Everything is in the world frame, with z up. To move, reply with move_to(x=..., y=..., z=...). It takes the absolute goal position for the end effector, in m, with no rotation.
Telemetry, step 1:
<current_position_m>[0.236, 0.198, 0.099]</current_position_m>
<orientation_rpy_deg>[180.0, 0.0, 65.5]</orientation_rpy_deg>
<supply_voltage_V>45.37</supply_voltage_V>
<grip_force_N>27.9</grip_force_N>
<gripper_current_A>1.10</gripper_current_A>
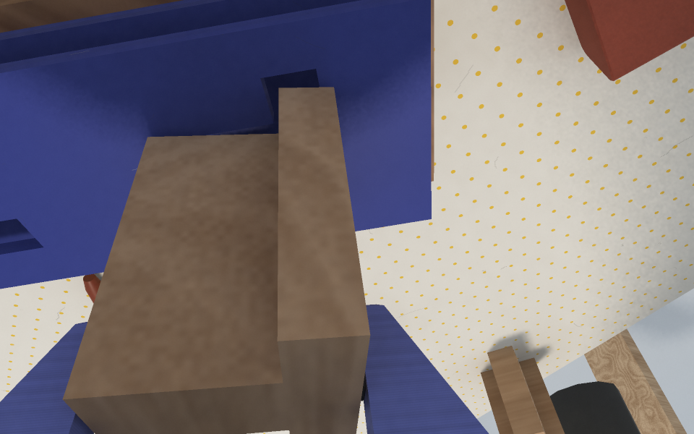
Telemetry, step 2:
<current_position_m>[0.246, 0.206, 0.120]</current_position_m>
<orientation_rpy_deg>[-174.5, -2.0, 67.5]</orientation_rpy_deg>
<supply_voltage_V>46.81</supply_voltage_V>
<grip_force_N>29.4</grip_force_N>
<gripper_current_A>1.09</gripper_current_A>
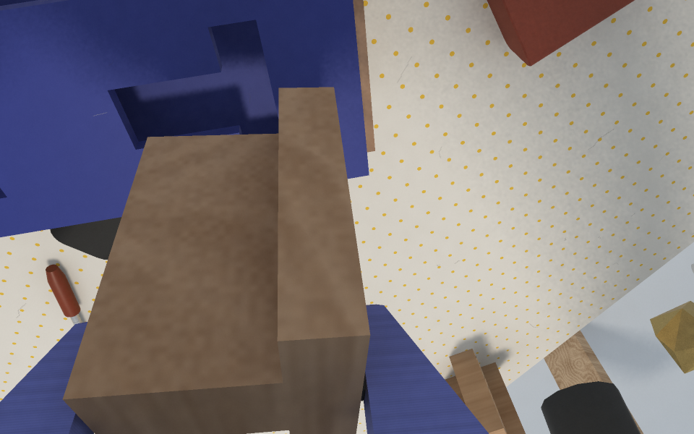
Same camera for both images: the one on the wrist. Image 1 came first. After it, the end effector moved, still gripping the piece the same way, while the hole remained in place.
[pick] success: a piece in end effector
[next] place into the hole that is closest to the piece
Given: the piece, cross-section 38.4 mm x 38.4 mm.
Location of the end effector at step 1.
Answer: [0.236, 0.198, 0.099]
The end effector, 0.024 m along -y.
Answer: move_to(x=0.246, y=0.182, z=0.120)
